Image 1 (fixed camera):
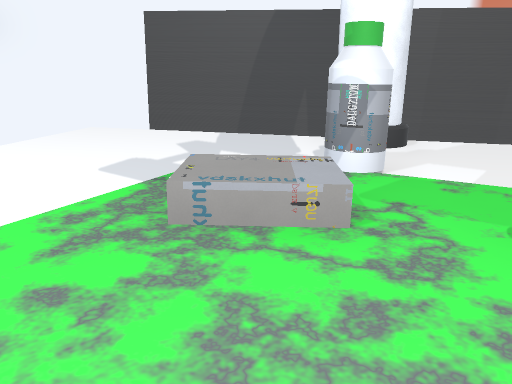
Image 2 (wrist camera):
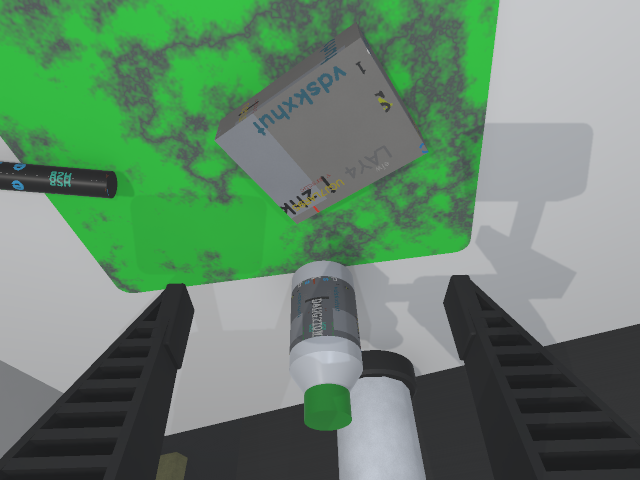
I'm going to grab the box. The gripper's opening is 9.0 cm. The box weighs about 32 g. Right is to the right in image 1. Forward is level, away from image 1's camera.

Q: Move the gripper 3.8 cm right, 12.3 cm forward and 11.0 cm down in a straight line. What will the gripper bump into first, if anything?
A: The bottle
